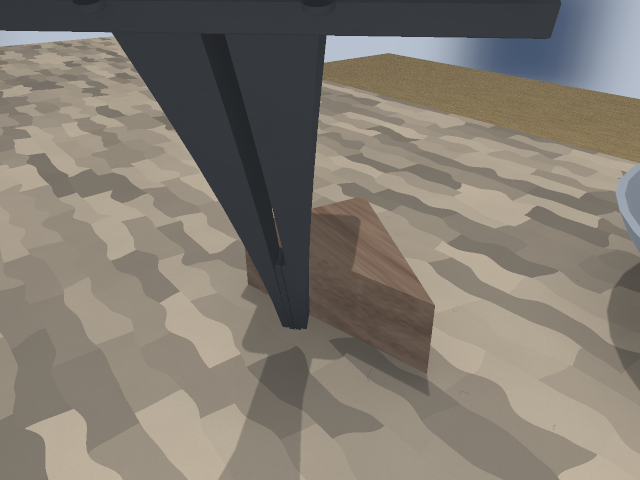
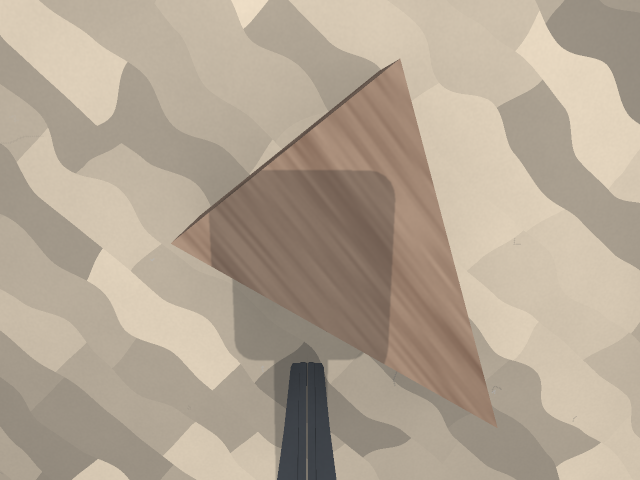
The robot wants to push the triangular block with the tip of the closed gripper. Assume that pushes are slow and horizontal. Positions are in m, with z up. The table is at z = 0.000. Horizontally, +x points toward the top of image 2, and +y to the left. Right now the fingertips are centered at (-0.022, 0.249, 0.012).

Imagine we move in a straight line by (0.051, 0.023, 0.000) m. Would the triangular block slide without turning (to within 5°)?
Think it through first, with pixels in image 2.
The push goes from (307, 369) to (204, 169).
In image 2, it goes mostly up.
The center of mass is at (355, 239).
The push's line passes left of the center of mass.
Pushing up, left of the center of mass, turns it clockwise.
Answer: No

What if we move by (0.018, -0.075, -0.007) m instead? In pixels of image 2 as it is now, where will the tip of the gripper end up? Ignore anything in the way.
(588, 291)

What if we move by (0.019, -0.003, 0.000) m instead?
(320, 299)

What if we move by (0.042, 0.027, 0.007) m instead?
(181, 216)
